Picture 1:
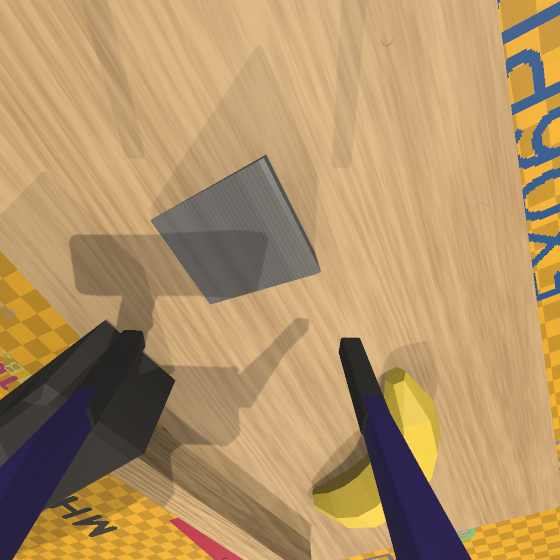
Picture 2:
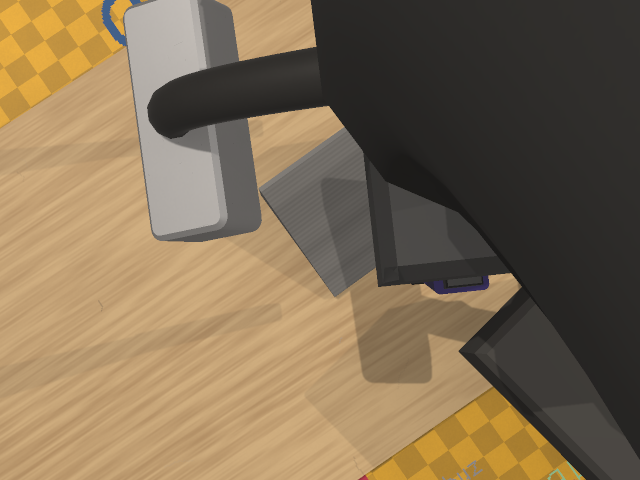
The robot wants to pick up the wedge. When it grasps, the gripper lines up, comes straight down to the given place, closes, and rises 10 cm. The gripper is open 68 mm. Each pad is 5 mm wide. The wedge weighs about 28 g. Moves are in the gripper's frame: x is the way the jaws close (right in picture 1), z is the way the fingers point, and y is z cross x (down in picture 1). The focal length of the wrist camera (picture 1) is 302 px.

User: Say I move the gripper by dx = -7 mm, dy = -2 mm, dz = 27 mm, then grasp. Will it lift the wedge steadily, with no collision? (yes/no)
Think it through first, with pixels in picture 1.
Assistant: Open fingertips: [152, 295] and [312, 301]
Their height above the table: 12 mm
Way in: clear.
Between the pads: nothing. They close 1 mm short of it.
Answer: no
